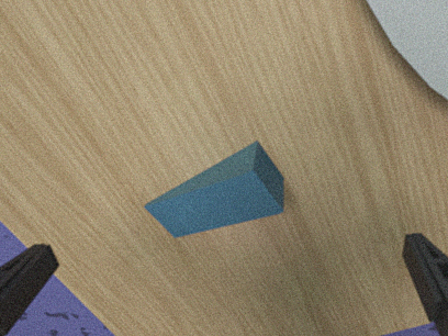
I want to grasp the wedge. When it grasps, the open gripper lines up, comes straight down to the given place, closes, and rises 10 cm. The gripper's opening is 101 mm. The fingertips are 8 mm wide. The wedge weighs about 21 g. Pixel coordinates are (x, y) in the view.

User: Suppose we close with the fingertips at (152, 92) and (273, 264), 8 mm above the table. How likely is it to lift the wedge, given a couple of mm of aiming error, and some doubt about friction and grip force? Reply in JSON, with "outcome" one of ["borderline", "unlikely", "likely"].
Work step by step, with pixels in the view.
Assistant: Way in: clear.
The fingers overlap it by 13 mm from their tips.
Width at the pads: 22 mm
Once gripped, the pads press on it head-on.
Weight: about 21 g
Center of mass: (225, 193), 2 mm horizontally from the middle of where it's gripped
The pads can hold that.
Answer: {"outcome": "likely"}
